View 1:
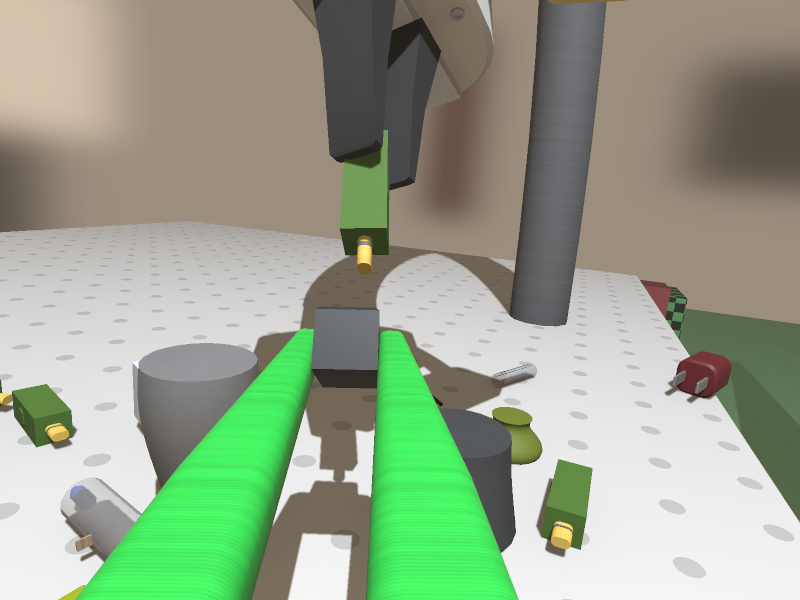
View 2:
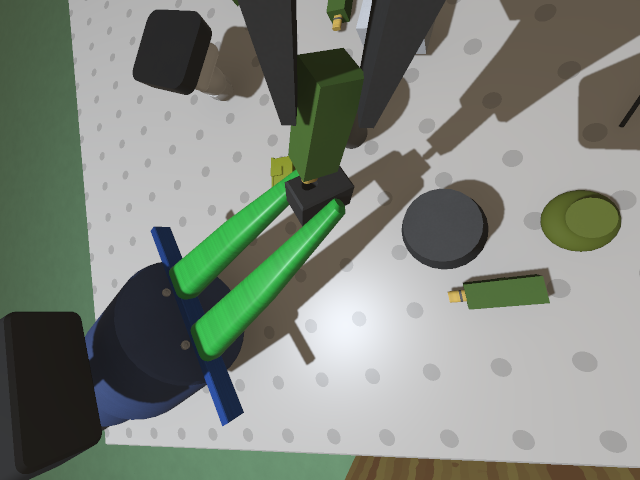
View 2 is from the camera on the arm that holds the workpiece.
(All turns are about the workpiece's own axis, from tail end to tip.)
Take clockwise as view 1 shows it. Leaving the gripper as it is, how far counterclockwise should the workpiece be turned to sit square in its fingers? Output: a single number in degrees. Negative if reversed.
27
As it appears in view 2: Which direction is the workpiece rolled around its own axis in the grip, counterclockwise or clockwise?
counterclockwise
